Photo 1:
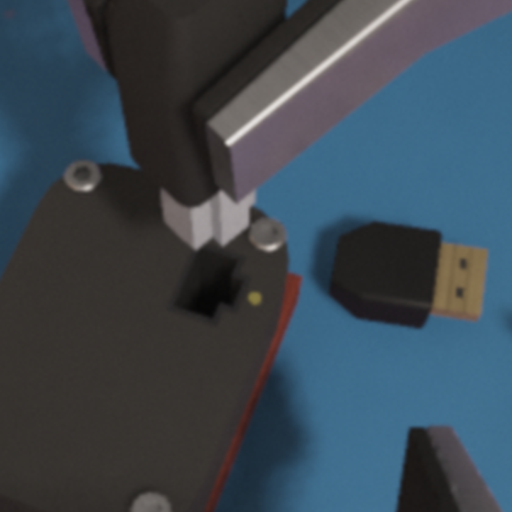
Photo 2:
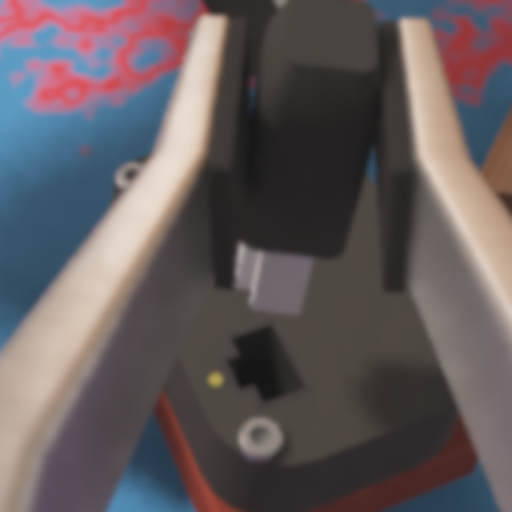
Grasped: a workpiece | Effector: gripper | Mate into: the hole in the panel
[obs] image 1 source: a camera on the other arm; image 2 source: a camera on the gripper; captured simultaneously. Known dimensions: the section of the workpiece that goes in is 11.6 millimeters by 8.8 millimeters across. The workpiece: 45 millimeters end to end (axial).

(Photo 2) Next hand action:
Swing the workpiece's upper end 2° toward the viewer, pivoting on its tip. Turn it 28° anticlockwise, as seen from its upper end. Shift the workpiece 0.8 mm to the right. Then slide it straight in.
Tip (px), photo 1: (210, 213)
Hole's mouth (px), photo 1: (206, 283)
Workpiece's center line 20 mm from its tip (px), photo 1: (203, 120)
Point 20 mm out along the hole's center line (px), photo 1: (207, 211)
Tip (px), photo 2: (276, 279)
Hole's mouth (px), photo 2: (267, 362)
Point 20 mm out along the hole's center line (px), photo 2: (281, 283)
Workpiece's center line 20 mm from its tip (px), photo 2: (298, 180)
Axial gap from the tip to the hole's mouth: 20.6 mm
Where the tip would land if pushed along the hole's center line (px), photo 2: (262, 361)
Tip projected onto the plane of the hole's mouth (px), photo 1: (208, 286)
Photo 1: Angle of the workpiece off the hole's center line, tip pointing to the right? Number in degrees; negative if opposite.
3
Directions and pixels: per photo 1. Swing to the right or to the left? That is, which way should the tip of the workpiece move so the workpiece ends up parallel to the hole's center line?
Left
